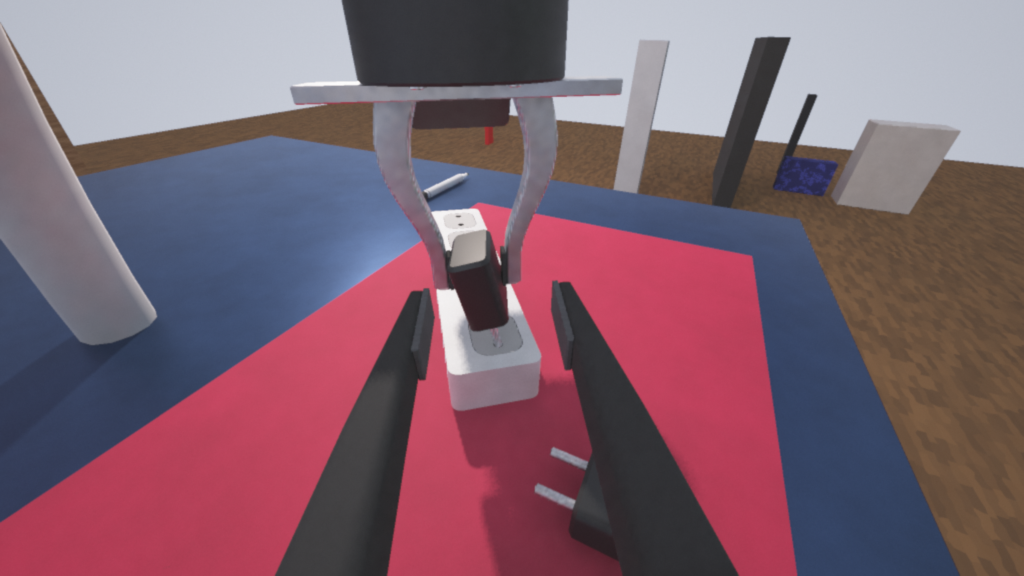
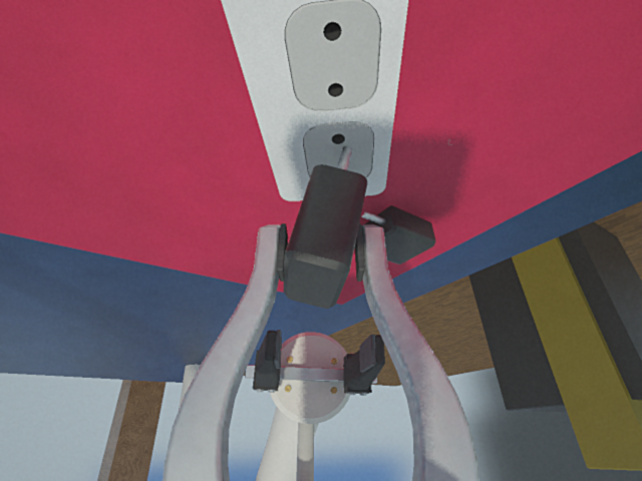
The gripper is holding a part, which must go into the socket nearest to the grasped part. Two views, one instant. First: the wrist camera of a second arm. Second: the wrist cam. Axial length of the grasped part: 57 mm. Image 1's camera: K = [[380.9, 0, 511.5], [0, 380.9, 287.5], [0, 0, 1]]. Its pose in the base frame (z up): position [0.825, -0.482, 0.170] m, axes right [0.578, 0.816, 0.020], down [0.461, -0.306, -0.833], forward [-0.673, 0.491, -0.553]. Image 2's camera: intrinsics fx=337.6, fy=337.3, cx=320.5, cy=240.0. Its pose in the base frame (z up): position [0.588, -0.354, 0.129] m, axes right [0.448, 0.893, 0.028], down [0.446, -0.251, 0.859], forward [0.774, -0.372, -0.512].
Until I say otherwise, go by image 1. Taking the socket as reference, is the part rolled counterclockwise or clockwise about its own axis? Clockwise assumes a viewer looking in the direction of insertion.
clockwise

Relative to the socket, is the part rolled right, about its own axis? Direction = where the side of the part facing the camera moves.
no

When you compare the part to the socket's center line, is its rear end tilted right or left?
left

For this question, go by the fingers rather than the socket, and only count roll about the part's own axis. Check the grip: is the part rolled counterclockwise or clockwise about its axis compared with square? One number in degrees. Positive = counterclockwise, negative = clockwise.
-6

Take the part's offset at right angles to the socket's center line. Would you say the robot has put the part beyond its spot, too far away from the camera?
No

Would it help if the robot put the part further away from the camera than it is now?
Yes
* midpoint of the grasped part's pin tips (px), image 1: (498, 333)
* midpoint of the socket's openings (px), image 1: (494, 333)
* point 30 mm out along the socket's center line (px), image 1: (494, 289)
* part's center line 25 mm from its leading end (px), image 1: (486, 298)
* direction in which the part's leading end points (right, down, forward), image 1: [0.23, 0.80, 0.55]
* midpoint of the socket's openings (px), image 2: (339, 156)
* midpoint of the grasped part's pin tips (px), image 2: (343, 166)
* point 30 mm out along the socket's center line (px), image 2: (343, 215)
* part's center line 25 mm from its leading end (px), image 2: (331, 212)
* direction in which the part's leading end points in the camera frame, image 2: [0.22, -0.82, 0.52]
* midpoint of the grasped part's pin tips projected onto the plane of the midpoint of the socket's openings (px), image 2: (343, 162)
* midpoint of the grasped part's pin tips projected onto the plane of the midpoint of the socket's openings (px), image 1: (498, 336)
